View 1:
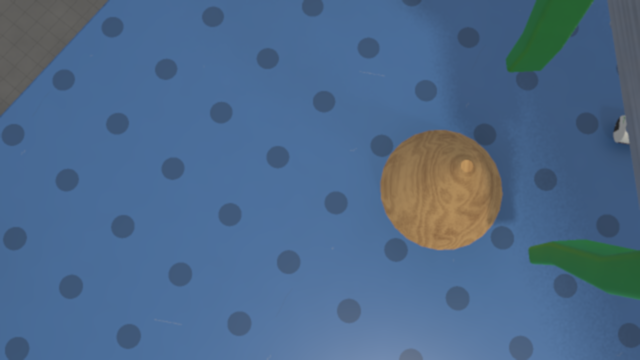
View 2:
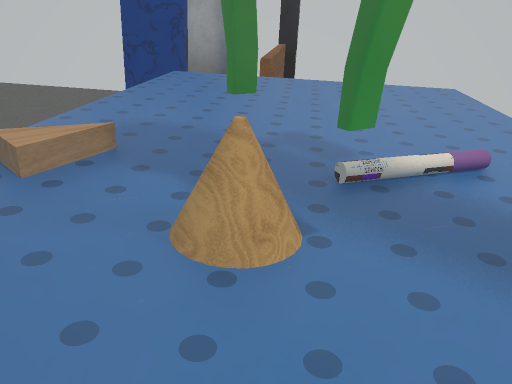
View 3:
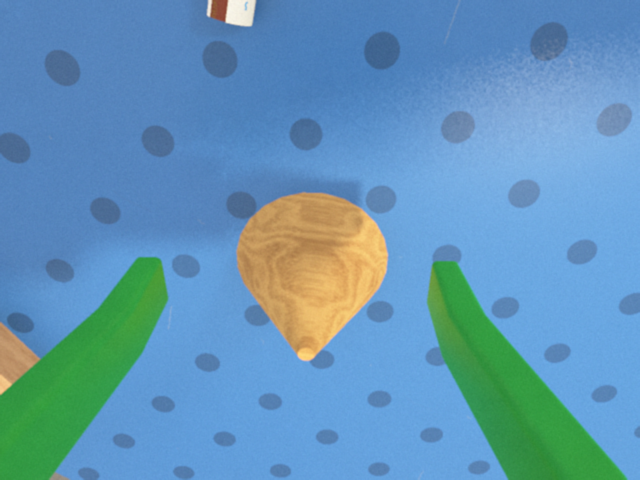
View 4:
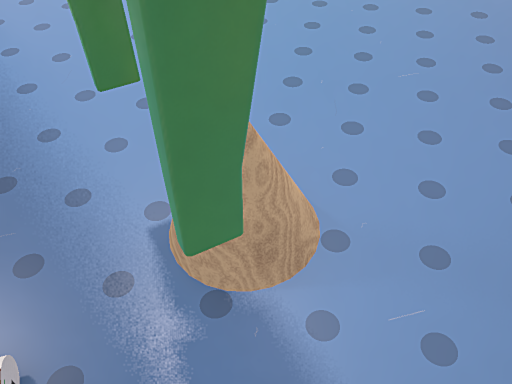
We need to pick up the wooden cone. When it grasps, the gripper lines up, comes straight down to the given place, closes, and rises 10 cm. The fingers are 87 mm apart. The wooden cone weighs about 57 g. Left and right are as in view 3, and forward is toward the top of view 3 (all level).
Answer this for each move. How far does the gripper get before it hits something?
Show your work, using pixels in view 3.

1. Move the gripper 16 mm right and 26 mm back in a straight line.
Path of the gripper's tip: (296, 282) to (343, 342)
Height above the table: 66 mm to 66 mm
Nothing is in the way.
Answer: All the way
